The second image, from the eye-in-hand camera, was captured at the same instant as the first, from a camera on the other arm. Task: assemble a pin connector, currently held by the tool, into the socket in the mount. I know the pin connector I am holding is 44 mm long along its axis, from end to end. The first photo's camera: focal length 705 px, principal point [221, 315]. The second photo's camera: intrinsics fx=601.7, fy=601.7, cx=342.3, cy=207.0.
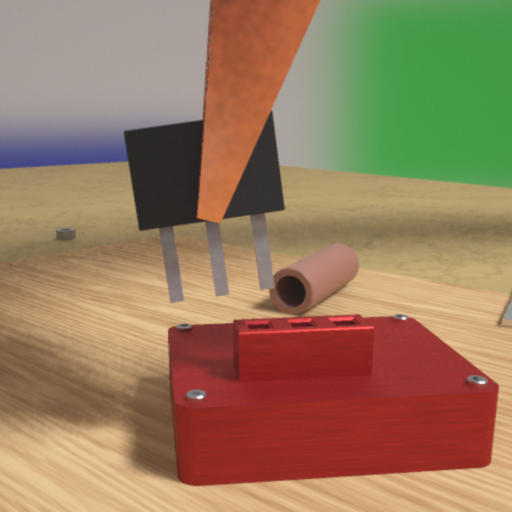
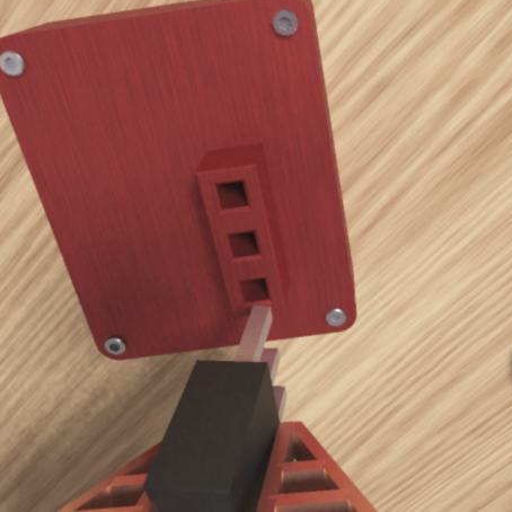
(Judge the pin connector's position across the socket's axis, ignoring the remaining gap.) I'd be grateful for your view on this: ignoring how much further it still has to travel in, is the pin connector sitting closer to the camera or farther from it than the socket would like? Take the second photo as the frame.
farther

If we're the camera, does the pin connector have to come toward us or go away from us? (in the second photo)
toward us

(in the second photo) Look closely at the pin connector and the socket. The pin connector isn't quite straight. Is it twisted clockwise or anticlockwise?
clockwise

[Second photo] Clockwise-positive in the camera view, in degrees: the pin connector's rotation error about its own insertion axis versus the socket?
4°

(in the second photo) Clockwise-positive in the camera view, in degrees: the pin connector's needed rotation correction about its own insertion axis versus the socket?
-4°

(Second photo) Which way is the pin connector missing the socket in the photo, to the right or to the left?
It's missing it to the right.

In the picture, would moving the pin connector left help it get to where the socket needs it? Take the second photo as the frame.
Yes

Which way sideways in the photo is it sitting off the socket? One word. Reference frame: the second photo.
right

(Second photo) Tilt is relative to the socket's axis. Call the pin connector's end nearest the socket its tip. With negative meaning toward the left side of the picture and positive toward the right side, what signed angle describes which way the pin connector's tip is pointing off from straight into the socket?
+6°

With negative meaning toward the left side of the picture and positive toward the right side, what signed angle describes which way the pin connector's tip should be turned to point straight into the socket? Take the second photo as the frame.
-6°

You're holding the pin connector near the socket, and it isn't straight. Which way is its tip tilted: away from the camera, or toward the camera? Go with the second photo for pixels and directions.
toward

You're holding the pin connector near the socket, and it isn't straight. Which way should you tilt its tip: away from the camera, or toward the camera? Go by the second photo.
away

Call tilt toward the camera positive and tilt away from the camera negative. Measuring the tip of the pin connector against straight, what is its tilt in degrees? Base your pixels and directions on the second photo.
+9°
